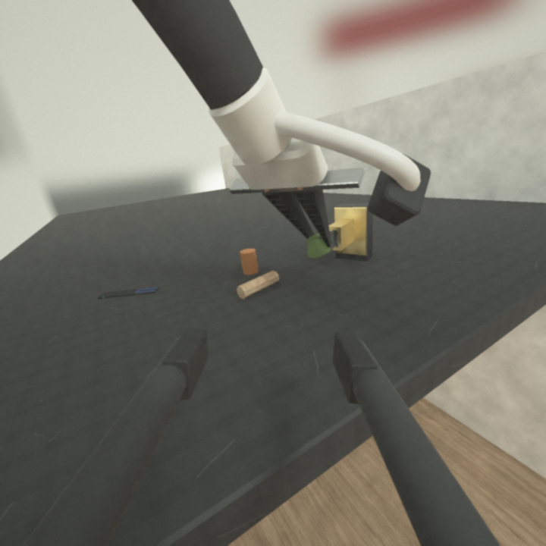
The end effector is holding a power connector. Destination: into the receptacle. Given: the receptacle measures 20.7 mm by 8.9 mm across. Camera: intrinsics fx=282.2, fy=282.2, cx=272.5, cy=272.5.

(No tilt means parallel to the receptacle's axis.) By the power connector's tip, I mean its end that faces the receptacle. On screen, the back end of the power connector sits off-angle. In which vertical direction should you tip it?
Down

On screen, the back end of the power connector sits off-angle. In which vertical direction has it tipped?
Up

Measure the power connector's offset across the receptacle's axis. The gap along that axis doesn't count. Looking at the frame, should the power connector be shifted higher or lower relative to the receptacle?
Lower

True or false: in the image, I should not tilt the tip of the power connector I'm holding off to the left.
False

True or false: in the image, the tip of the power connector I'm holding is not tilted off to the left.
True
